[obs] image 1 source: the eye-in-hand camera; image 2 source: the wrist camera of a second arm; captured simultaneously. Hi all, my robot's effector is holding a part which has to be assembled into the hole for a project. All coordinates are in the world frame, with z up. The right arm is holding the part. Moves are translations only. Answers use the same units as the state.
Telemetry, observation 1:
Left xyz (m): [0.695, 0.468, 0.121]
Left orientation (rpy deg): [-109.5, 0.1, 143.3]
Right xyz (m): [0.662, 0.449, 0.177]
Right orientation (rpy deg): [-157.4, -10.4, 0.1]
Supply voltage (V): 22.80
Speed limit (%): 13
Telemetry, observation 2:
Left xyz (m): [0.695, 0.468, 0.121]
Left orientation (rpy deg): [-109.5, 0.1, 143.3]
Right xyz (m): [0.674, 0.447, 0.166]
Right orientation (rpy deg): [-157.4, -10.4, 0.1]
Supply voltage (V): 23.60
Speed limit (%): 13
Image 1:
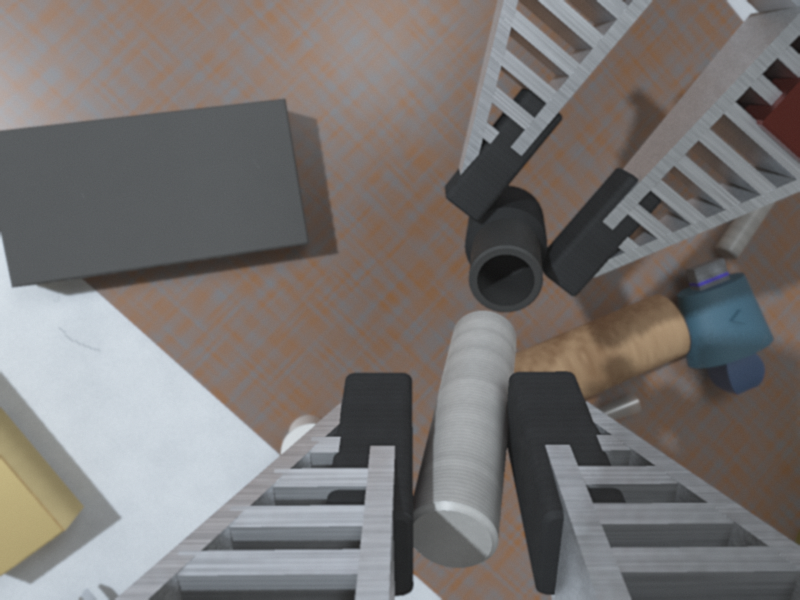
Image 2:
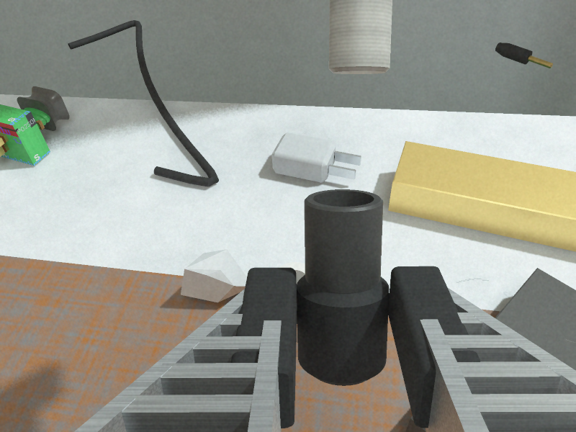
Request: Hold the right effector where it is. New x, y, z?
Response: [0.674, 0.447, 0.166]
